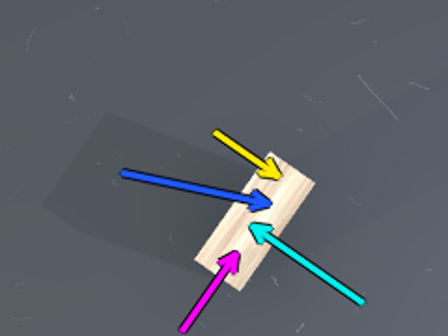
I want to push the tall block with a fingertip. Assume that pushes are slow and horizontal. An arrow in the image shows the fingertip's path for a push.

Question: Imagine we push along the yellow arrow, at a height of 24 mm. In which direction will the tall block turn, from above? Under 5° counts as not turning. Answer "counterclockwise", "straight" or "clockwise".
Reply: clockwise
